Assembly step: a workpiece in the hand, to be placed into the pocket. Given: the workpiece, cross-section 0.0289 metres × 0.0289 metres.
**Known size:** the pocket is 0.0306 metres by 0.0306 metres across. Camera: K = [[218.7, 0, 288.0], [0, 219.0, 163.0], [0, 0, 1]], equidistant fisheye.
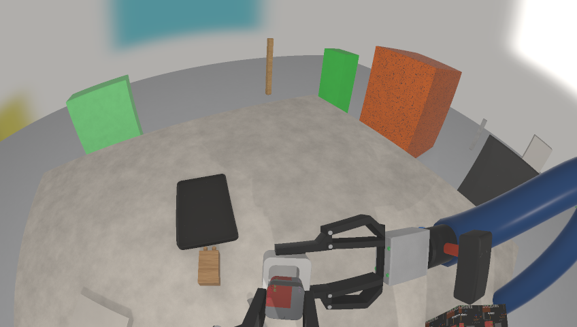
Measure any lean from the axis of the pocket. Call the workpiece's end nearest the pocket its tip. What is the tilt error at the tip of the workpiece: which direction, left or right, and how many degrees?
Right, 4.0°
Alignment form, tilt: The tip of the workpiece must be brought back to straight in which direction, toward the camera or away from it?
The tip must be brought back 12.2° toward the camera.
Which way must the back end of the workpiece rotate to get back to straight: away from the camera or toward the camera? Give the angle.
Away from the camera, 12.2°
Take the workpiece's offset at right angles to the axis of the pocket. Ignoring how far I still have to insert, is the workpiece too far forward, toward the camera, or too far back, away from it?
It's too far back.
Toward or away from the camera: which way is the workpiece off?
Away from the camera
